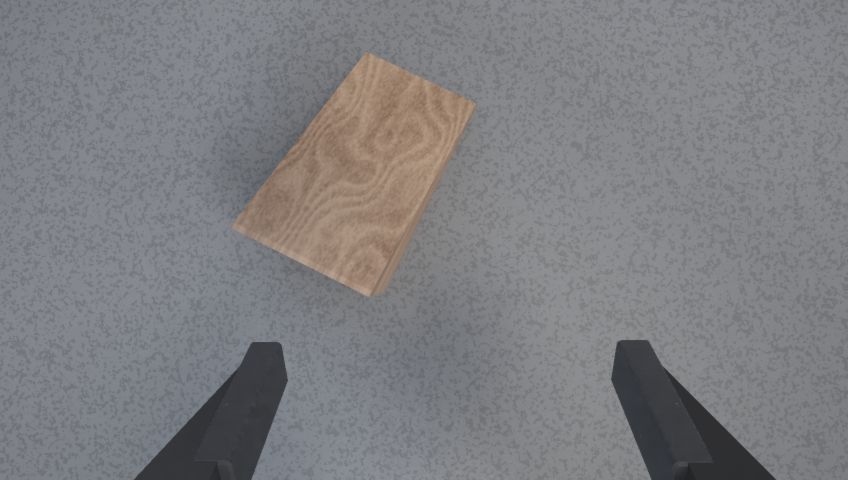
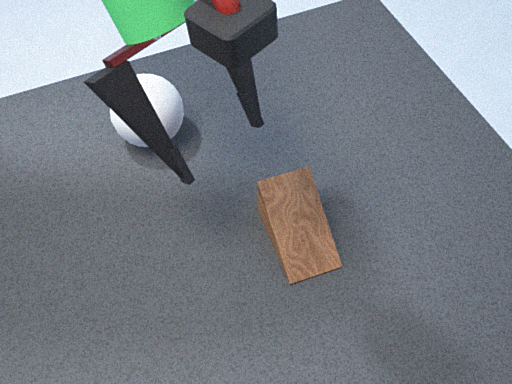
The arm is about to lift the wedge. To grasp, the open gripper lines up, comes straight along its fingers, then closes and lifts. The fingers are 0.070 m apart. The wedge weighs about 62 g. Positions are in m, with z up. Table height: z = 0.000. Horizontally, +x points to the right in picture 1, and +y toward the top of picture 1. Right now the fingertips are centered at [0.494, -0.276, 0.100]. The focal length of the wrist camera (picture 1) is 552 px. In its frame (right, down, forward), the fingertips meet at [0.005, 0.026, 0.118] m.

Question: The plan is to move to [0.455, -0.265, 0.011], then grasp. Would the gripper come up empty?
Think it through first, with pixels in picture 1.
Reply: Open fingertips: [250, 295] and [434, 293]
Their height above the table: 0.011 m
Way in: clear.
The fingers overlap it by 0.005 m from their tips.
They only catch its edge, so the first finger pushes it aside.
Answer: Yes

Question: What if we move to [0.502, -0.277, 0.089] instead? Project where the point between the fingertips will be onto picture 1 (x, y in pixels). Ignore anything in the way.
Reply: [482, 359]

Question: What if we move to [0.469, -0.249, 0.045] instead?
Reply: [366, 247]

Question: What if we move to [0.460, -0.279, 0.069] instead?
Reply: [321, 354]
